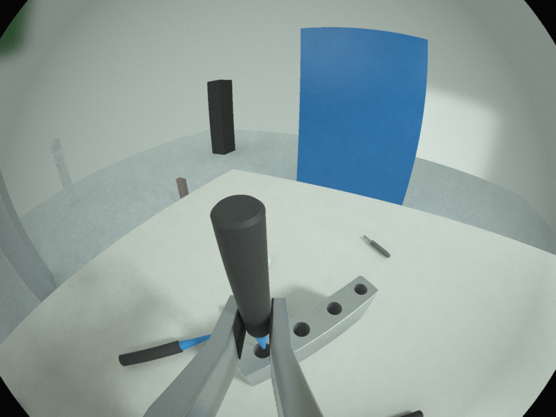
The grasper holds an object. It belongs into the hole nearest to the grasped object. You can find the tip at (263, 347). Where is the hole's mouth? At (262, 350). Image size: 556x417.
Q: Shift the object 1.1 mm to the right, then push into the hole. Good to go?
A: Not yet. That move goes the wrong way. Swing the object's upper end 4° further from the camera, pivoting on its tip. Move the object 1.1 mm to the left. Then slide it straight in.
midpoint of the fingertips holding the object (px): (258, 314)
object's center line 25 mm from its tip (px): (261, 337)
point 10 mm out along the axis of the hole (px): (261, 345)
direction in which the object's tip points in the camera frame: [0.00, 0.81, 0.58]
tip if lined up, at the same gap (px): (262, 347)
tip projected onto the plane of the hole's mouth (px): (264, 350)
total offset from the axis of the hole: 1.2 mm
